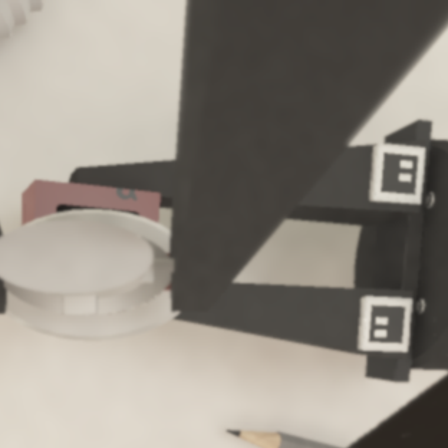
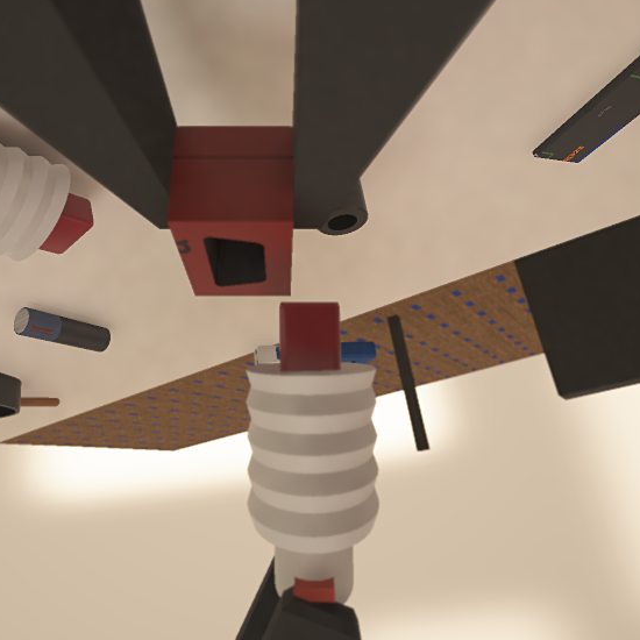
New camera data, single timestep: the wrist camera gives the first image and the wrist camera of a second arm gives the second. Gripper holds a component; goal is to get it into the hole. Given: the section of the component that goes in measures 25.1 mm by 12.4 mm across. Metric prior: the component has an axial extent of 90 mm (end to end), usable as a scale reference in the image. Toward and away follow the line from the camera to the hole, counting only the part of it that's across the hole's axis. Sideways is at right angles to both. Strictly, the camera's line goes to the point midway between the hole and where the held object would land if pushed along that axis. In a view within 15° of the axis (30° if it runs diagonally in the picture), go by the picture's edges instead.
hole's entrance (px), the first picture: [98, 230]
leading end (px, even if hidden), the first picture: [102, 285]
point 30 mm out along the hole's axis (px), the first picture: [131, 215]
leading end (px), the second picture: [309, 304]
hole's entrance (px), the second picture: [237, 264]
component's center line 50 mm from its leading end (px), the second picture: [313, 534]
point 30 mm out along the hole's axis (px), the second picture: [233, 395]
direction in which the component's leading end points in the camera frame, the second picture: [-0.01, -1.00, 0.05]
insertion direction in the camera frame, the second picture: [0.00, -0.93, 0.37]
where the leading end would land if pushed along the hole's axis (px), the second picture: [308, 265]
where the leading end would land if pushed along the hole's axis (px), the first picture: [93, 286]
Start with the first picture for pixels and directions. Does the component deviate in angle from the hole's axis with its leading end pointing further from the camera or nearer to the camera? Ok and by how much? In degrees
further, 18 degrees
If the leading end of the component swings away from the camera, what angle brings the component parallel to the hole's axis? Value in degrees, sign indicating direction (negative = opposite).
-18
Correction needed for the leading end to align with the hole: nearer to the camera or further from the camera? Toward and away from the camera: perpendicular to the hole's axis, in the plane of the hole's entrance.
further
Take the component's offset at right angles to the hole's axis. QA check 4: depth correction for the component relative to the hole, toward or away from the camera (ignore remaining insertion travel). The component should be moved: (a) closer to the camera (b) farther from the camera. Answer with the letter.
b
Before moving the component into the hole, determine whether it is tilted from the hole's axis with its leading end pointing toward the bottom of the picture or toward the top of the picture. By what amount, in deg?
down, 6 degrees
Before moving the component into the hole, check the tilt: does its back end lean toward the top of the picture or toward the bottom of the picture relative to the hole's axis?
up
